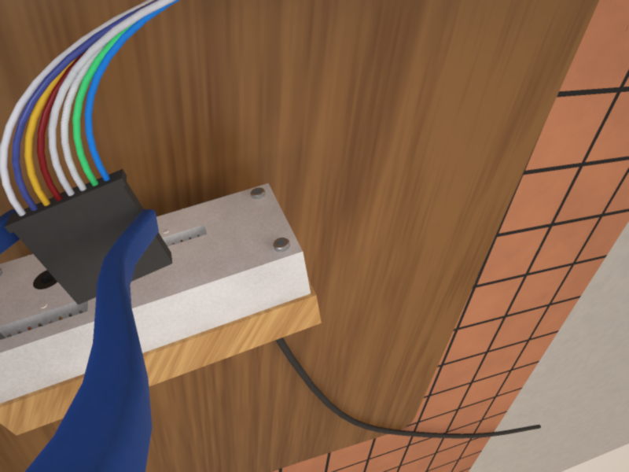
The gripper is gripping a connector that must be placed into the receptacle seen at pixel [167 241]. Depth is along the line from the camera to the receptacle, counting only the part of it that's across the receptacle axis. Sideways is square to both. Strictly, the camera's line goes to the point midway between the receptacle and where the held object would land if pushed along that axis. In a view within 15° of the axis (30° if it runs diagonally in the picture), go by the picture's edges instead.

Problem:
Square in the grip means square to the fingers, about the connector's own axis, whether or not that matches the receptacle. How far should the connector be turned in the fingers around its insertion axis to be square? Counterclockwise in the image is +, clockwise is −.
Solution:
-19°

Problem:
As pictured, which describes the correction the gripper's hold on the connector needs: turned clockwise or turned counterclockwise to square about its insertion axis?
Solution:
It needs to be turned clockwise.

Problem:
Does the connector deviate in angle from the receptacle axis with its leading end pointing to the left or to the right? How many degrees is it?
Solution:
Right, 5 deg

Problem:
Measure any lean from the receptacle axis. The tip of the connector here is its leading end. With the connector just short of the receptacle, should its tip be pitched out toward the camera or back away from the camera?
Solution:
Back away from the camera

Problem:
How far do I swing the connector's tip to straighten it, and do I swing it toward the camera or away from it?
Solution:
9°, away from the camera

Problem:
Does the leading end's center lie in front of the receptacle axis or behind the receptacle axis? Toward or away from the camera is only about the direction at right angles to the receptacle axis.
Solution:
In front

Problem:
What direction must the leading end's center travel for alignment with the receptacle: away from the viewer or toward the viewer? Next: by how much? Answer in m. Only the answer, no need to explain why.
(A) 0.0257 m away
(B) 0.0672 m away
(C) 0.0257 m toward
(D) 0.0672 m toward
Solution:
A

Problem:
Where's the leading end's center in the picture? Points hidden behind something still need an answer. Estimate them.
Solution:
[126, 278]

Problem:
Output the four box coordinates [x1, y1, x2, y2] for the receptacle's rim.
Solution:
[127, 224, 206, 258]

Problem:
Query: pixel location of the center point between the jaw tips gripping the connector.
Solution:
[88, 218]

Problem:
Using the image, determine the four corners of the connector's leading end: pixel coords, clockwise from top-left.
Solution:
[80, 293], [171, 253], [173, 264], [78, 305]

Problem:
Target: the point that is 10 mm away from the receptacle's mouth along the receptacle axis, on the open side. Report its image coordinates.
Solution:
[157, 219]

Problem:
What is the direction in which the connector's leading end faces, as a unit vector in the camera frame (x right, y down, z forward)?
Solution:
[0.27, 0.76, 0.59]

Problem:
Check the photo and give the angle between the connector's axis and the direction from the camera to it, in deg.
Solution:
60 deg

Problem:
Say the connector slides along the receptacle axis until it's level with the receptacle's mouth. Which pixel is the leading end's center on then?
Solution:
[145, 309]
